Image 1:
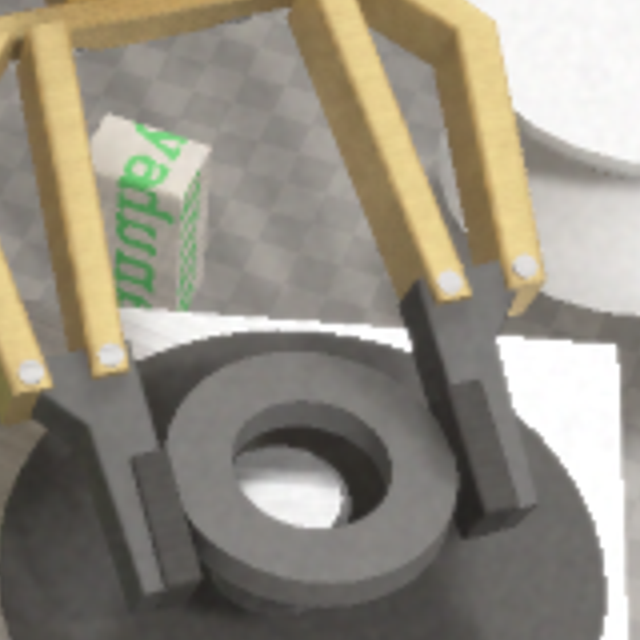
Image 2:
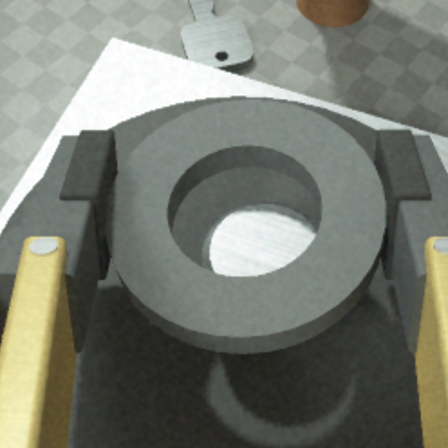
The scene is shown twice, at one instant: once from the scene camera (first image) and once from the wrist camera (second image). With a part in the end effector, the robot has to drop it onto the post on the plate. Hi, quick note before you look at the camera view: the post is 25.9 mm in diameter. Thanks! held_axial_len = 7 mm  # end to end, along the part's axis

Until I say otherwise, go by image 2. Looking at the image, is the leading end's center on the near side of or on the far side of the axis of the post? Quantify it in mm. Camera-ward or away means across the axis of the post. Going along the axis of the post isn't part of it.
Far side, 3 mm

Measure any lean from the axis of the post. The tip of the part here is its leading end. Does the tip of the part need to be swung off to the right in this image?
No.

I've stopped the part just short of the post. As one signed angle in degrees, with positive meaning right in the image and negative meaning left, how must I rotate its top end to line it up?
4°
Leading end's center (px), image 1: (306, 488)
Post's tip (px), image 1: (280, 495)
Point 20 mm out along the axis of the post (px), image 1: (287, 427)
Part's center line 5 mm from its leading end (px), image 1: (310, 471)
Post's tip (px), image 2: (266, 250)
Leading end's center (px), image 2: (247, 228)
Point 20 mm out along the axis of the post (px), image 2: (268, 195)
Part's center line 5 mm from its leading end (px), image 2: (245, 214)
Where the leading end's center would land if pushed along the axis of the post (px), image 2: (246, 238)
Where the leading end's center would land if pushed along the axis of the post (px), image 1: (305, 502)

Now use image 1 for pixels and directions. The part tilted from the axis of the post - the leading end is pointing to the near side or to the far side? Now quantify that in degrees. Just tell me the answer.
Near side, 1 deg
